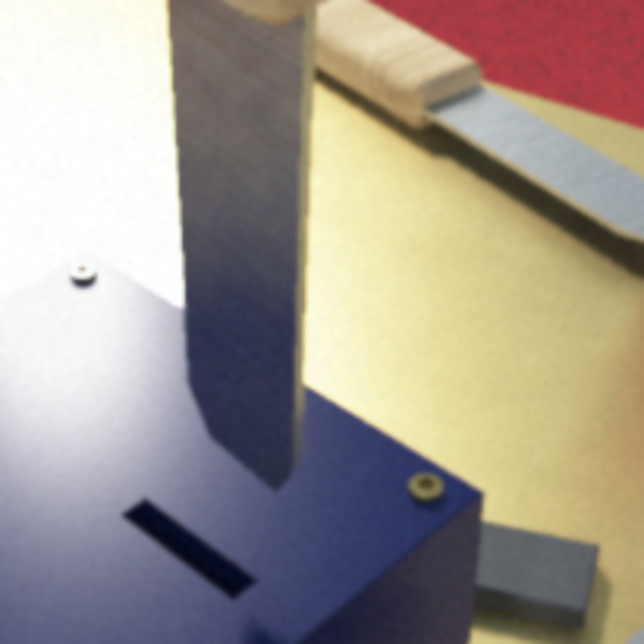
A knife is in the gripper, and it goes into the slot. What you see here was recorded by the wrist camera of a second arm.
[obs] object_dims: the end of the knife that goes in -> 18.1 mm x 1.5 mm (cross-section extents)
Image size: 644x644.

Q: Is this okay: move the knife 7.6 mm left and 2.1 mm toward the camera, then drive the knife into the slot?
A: Not yet. Tilt the knife's top 10° away from the camera, pivoting on its tip. Then make that move, and push it straight in.
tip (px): [244, 462]
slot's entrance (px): [187, 547]
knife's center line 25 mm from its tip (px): [242, 324]
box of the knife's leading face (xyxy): [209, 434, 279, 492]
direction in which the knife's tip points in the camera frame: [-0.01, 0.67, 0.75]
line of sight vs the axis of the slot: 44°
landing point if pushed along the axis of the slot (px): [247, 531]
